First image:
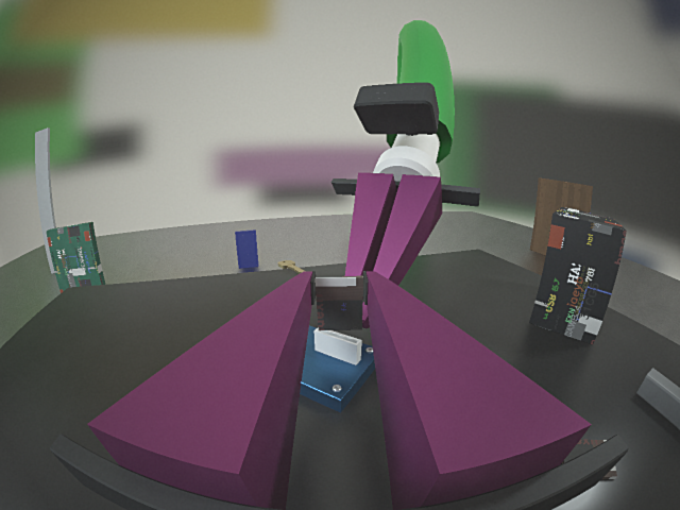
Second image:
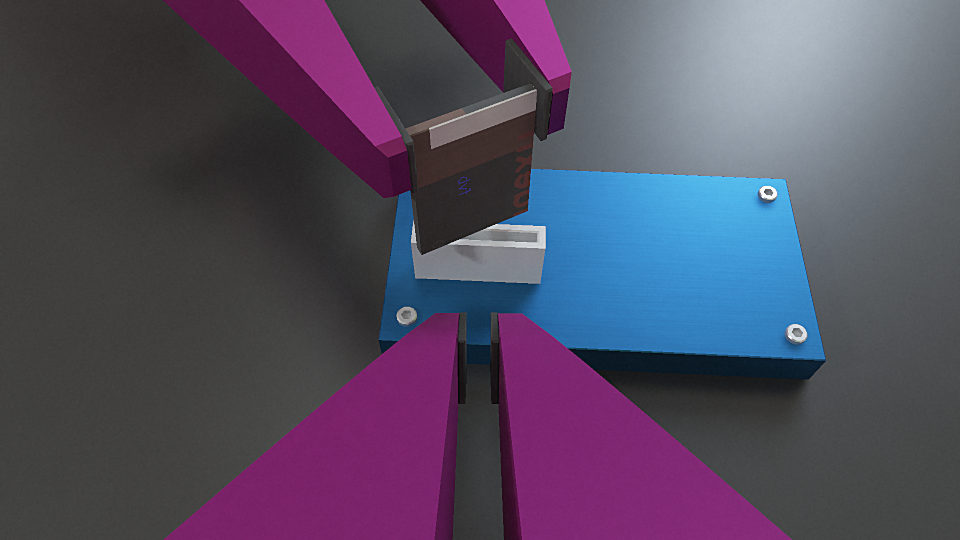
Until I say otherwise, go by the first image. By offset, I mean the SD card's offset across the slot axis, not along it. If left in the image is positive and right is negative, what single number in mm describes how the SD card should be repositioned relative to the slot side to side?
+1.6 mm
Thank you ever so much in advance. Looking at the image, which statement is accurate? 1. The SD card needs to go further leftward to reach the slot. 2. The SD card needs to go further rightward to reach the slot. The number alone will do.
1
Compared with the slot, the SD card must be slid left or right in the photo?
Left
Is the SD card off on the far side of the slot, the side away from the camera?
Yes
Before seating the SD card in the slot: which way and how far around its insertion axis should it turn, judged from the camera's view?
clockwise 31°
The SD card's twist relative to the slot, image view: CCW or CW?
CCW
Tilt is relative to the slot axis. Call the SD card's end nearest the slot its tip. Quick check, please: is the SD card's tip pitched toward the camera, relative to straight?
No
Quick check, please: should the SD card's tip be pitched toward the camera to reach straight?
Yes
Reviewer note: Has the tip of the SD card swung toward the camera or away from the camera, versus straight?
The tip has swung 3° away from the camera.
